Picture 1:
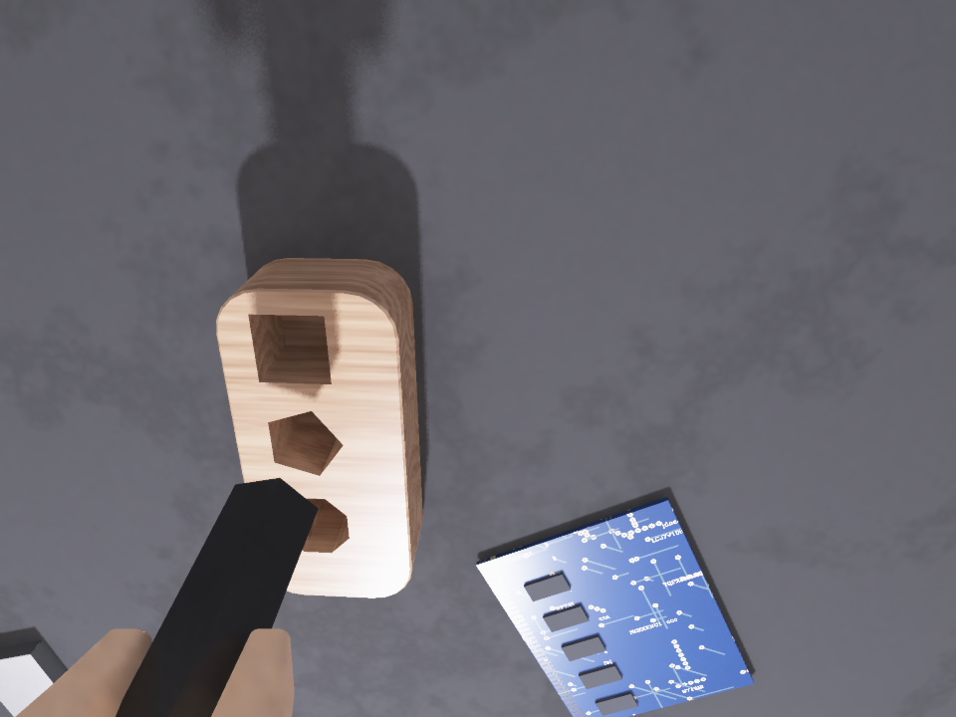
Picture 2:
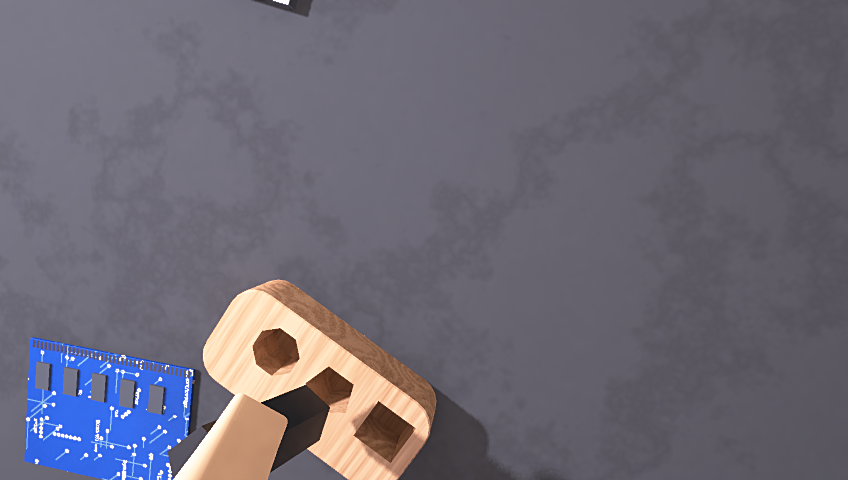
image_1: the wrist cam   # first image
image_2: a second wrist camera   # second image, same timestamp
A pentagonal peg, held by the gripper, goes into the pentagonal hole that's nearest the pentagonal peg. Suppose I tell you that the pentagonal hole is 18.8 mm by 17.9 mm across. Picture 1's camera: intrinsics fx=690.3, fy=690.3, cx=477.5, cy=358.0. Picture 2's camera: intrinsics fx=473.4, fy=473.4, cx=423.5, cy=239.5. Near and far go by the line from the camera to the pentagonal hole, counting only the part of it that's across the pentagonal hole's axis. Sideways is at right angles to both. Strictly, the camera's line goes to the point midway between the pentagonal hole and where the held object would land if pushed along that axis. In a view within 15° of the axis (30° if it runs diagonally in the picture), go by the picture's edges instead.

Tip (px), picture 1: (275, 504)
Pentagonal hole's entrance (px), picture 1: (303, 443)
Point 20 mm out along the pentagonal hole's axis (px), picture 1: (276, 494)
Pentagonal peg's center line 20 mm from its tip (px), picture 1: (239, 585)
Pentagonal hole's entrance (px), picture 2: (329, 391)
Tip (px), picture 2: (304, 414)
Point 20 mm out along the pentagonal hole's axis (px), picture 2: (310, 416)
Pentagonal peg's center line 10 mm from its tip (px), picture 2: (288, 422)
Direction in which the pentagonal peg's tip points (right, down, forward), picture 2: [0.27, 0.09, 0.96]
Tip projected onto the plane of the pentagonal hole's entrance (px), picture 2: (325, 388)
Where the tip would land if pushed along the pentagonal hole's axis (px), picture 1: (303, 450)
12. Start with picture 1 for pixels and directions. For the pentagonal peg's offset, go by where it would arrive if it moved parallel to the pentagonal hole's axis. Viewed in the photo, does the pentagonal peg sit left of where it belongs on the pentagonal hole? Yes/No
No
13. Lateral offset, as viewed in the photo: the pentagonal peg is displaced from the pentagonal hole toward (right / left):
Right
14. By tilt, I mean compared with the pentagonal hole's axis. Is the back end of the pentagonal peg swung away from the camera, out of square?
Yes
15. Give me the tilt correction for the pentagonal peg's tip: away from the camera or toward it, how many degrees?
Away from the camera, 13.2°
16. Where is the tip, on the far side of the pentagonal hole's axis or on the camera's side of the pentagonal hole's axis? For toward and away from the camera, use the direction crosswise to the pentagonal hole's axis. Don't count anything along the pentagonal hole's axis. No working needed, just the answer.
Far side
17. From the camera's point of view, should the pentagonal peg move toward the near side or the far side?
Toward the near side.
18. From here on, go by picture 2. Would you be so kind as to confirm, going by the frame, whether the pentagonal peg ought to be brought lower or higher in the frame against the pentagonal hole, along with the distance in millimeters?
Lower, 1.1 mm
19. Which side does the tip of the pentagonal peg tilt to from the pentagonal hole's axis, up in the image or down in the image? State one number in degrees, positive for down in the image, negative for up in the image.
10.6
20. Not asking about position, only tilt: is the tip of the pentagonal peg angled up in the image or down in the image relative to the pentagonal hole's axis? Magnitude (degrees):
10.6° down
